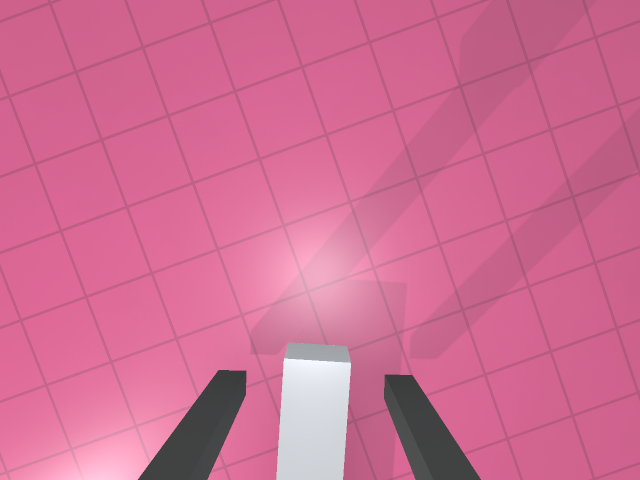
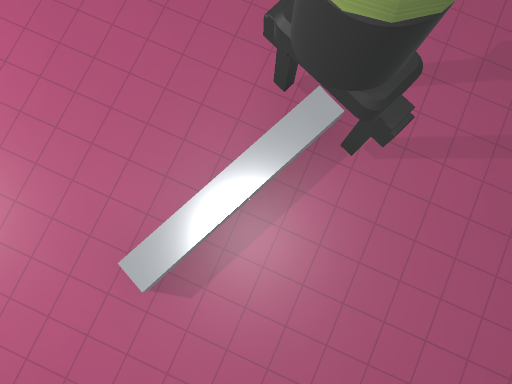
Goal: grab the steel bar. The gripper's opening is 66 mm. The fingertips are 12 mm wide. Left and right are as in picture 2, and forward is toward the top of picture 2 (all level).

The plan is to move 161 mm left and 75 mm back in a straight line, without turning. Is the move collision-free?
No.
